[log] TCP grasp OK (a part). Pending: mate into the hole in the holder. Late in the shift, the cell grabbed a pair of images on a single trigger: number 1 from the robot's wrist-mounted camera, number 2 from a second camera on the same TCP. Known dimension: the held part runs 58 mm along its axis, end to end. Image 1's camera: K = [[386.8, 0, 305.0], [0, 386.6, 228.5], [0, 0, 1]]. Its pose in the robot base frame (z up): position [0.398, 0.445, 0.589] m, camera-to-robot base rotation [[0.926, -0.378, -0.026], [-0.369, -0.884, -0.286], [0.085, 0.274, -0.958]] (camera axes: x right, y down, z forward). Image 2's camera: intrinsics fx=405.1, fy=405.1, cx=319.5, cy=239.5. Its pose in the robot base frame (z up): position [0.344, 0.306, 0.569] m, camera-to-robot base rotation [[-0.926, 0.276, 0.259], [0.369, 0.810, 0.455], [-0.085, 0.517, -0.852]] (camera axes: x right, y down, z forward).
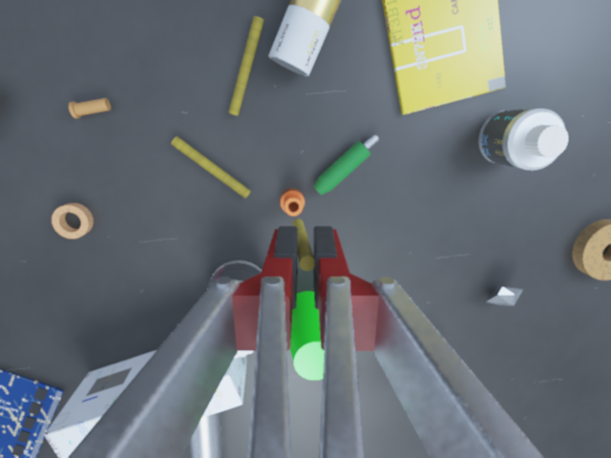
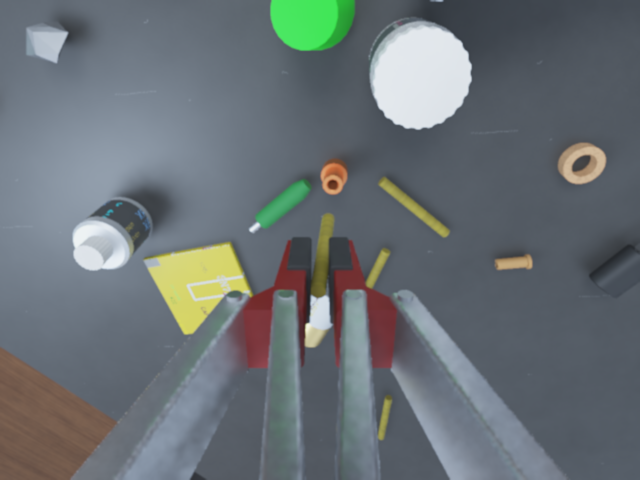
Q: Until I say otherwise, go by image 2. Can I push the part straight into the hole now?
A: Yes. It's lined up and straight, so guide it straight in.
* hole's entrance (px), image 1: [293, 207]
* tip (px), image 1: [297, 224]
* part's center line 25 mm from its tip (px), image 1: [301, 238]
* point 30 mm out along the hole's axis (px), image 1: [296, 218]
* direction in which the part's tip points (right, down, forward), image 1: [-0.08, -0.27, 0.96]
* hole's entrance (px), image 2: [332, 185]
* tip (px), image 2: [328, 218]
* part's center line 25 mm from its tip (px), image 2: [324, 245]
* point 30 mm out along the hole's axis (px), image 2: [329, 208]
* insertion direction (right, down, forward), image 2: [0.08, -0.52, 0.85]
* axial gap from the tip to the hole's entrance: 41 mm
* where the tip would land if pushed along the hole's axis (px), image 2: [333, 185]
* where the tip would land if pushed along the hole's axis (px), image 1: [293, 207]
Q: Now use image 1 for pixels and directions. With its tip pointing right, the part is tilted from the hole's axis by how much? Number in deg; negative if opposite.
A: 0
